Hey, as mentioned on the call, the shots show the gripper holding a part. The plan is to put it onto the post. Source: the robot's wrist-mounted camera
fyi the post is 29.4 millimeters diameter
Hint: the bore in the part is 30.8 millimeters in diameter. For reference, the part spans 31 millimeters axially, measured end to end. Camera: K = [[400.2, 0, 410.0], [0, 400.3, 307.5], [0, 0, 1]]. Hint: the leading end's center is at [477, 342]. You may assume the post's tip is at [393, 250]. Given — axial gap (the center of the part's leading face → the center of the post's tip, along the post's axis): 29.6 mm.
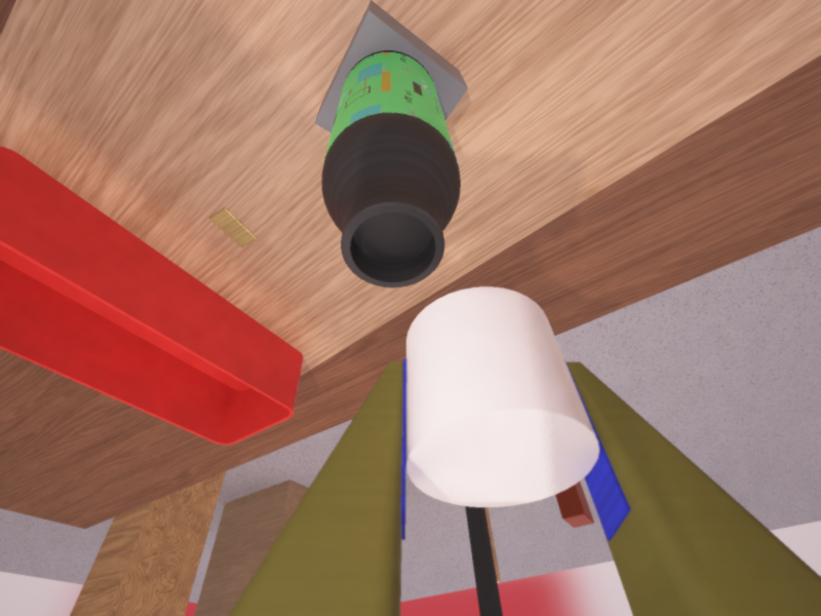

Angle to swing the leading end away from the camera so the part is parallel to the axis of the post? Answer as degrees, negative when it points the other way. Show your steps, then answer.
If it were straight, the part would be seen about 50° from end-on
It's seen about 46° from end-on
Its back end leans 50 - 46 = 4° towards the camera, so its leading end points away from the camera
Answer: -4
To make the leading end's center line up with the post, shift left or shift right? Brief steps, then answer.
Leading end at [477, 342], post at [393, 250]
Gap along the axis ≈ 29.6 mm
Pushed straight on, it lands at [460, 266]
Its miss has a component of 64.8 px right
Scale that way ≈ 3.47 px/mm
Offset = 64.8 / 3.47 = 18.7 mm
Answer: left
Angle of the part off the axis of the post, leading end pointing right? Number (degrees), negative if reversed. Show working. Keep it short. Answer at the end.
Leading end at [477, 342]
30 mm back along its center line: [499, 458]
If it were straight, that would be at [503, 463]
The difference has a component of 3.8 px left
At about 5.4 px/mm, that's 3.8 / 5.4 = 0.7 mm
Its back end leans asin(0.7 / 30) = 1° that way, so its leading end points right
Answer: +1
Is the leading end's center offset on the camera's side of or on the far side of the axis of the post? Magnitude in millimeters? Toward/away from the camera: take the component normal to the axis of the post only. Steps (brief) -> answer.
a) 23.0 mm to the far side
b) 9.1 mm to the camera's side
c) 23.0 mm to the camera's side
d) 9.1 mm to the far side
Leading end at [477, 342], post at [393, 250]
Gap along the axis ≈ 29.6 mm
Pushed straight on, it lands at [460, 266]
Its miss has a component of 25.3 px away from the camera
Scale that way ≈ 2.77 px/mm
Offset = 25.3 / 2.77 = 9.1 mm
Answer: d
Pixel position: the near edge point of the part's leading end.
[475, 286]
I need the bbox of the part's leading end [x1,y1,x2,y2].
[406, 286, 549, 387]
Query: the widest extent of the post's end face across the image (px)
100 px
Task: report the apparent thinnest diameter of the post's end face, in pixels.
82 px
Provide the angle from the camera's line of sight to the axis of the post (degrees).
36°
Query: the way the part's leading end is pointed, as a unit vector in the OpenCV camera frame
[-0.01, -0.65, 0.76]
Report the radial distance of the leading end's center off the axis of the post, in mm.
20.8 mm
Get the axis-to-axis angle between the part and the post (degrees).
4°
